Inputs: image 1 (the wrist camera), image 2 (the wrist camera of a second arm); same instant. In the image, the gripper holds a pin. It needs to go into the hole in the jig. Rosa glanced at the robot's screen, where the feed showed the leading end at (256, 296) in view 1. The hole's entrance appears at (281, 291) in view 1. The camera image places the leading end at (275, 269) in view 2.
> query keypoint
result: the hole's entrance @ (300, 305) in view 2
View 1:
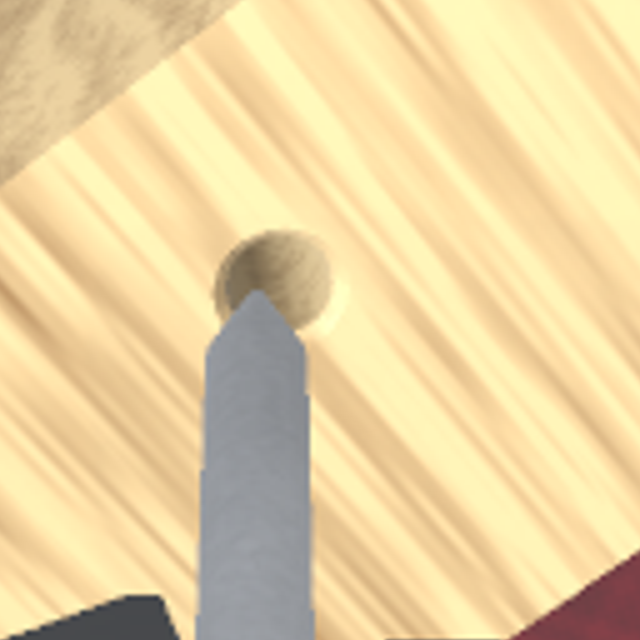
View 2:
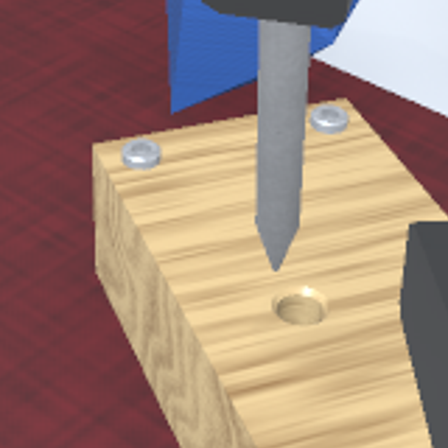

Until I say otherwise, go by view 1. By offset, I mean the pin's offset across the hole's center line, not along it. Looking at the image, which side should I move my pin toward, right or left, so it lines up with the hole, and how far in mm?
Right, 1.3 mm

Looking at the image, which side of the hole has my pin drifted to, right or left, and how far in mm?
Left, 1.3 mm

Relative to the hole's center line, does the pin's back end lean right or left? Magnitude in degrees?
6° left

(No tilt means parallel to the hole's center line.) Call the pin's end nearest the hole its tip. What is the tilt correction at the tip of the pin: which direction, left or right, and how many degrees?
Left, 6°

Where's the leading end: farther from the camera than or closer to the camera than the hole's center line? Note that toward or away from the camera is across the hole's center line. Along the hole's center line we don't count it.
Closer

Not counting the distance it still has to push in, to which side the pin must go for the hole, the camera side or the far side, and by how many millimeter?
To the far side, 3.5 mm.

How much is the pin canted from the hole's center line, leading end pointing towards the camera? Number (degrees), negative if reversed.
-3
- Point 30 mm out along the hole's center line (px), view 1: (360, 598)
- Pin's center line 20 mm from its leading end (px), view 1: (255, 492)
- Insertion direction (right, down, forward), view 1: [-0.14, -0.60, 0.79]
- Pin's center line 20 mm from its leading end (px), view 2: (280, 135)
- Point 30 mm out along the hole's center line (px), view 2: (327, 91)
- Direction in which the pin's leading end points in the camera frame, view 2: [0.02, 0.67, 0.74]
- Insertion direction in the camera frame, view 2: [-0.03, 0.74, 0.67]
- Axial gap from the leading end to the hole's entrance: 6.5 mm
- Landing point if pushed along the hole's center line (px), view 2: (271, 310)
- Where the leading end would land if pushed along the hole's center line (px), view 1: (242, 237)

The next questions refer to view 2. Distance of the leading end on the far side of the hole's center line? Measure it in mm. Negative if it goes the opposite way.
-1.5

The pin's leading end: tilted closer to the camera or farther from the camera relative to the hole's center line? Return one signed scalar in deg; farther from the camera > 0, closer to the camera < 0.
6

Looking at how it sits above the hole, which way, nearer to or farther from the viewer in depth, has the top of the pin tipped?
Toward the viewer
